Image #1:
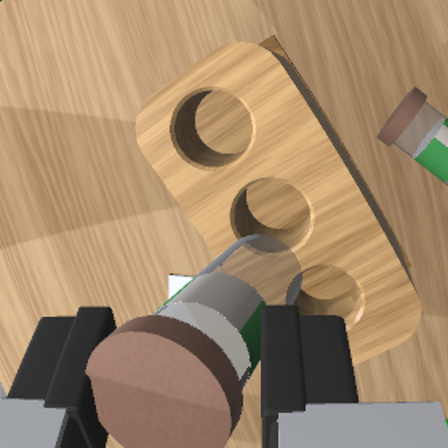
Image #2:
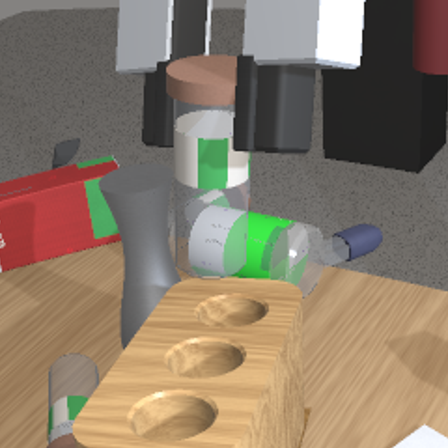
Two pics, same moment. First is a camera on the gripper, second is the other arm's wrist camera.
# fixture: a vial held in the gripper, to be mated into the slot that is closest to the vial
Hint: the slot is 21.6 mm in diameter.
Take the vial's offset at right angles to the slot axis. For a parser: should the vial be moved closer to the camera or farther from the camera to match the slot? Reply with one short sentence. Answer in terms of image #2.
It should be moved closer to the camera.

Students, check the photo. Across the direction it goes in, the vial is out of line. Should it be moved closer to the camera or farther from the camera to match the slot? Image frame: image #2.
Closer

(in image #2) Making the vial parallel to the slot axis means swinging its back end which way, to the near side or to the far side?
Far side

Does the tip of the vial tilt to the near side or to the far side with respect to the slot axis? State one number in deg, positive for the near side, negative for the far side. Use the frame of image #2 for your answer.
-9
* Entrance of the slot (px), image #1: (271, 218)
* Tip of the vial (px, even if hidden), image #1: (262, 273)
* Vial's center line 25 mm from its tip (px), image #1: (226, 317)
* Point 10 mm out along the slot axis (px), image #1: (267, 228)
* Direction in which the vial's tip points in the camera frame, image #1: [0.28, -0.44, 0.85]
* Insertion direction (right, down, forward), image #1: [0.12, -0.49, 0.86]
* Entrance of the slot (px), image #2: (204, 356)
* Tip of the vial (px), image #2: (210, 262)
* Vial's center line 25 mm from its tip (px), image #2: (211, 180)
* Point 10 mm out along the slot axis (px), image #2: (202, 325)
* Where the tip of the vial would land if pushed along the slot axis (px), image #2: (217, 348)
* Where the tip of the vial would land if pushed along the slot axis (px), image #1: (273, 236)

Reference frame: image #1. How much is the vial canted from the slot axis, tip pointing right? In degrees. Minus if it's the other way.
10
